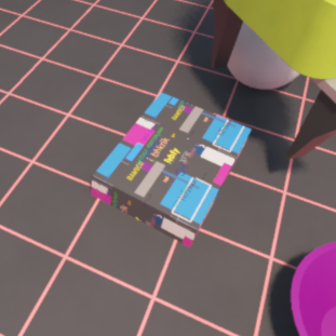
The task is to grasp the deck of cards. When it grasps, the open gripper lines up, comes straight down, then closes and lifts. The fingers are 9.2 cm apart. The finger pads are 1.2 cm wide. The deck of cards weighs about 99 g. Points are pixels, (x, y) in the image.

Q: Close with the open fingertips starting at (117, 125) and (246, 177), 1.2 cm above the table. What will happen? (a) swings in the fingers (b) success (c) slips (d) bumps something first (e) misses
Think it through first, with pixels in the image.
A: Way in: clear.
The fingers overlap it by 0.7 cm from their tips.
Width at the pads: 6.8 cm
Once gripped, the pads press on it head-on.
Weight: about 99 g
Center of mass: (173, 160), 0.9 cm horizontally from the middle of where it's gripped
The pads can hold that.
Answer: b
